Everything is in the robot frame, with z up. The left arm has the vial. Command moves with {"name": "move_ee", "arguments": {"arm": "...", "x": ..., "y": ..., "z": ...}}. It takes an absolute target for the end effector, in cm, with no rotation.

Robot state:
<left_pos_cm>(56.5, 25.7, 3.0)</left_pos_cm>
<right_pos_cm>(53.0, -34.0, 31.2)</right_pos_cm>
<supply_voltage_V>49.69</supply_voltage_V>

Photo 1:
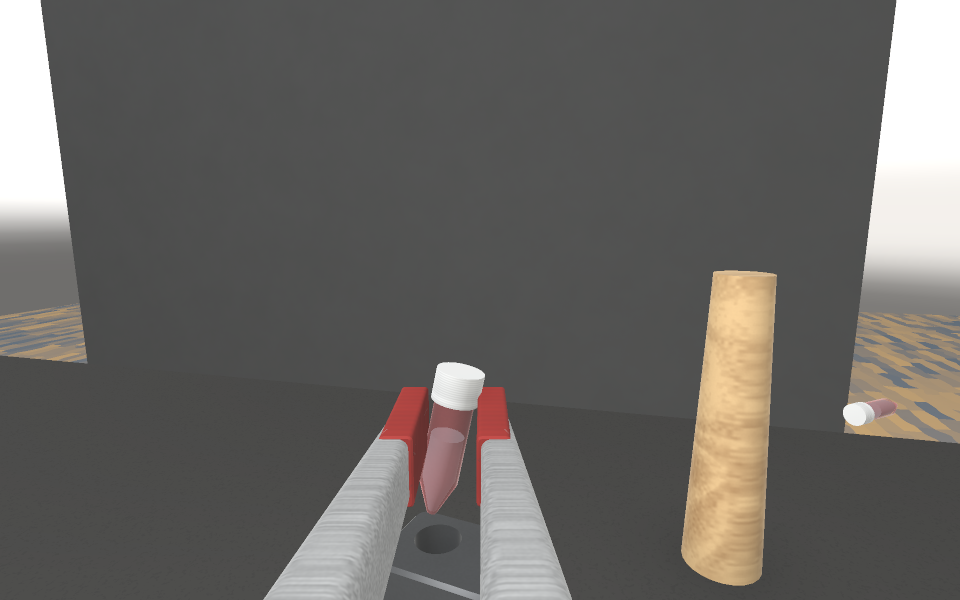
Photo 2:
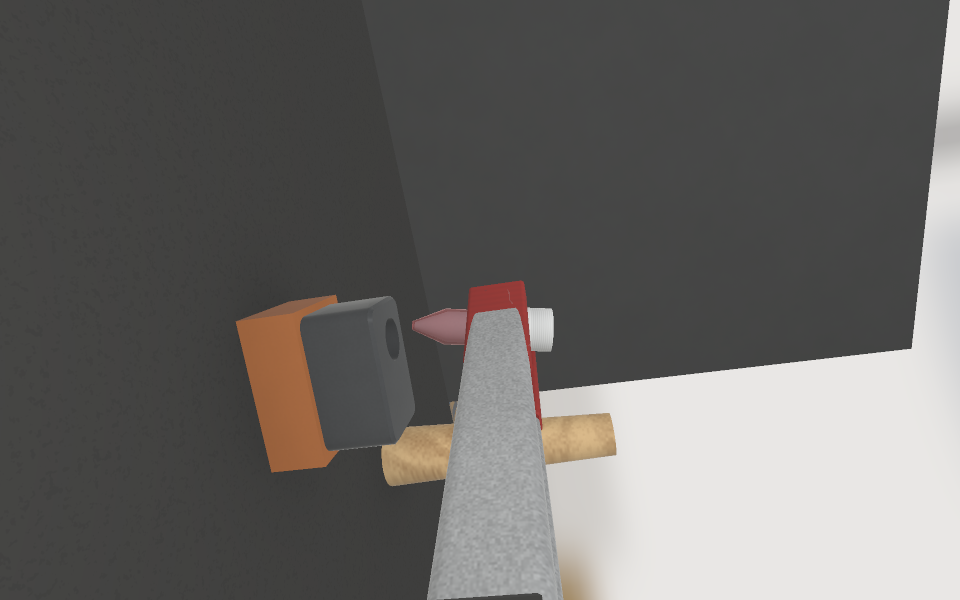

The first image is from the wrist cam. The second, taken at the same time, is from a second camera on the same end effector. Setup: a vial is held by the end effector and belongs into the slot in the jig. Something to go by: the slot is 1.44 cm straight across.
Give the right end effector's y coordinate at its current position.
-34.0 cm
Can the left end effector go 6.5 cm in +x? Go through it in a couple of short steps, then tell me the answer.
Now at (56.5, 25.7, 3.0)
Move by (6.5, 0.0, 0.0)
x: 56.5 + 6.5 = 63.0
y: 25.7 + 0.0 = 25.7
z: 3.0 + 0.0 = 3.0
So: {"name": "move_ee", "arguments": {"arm": "left", "x": 63.0, "y": 25.7, "z": 3.0}}
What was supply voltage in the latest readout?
49.69 V
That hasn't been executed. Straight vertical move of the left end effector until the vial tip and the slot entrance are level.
{"name": "move_ee", "arguments": {"arm": "left", "x": 56.5, "y": 25.7, "z": 2.3}}
